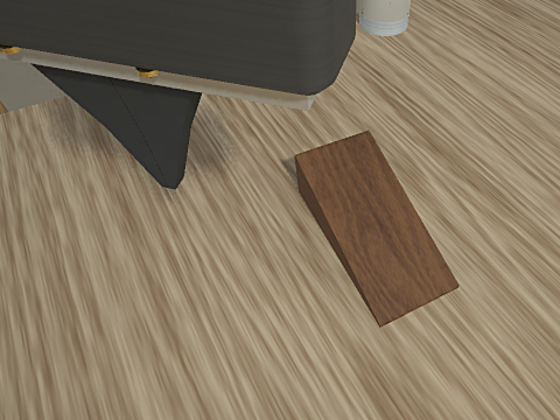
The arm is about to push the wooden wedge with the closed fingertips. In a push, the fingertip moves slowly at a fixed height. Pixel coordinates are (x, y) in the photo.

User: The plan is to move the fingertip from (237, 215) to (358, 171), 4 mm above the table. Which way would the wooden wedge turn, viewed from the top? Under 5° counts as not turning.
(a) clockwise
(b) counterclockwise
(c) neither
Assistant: a
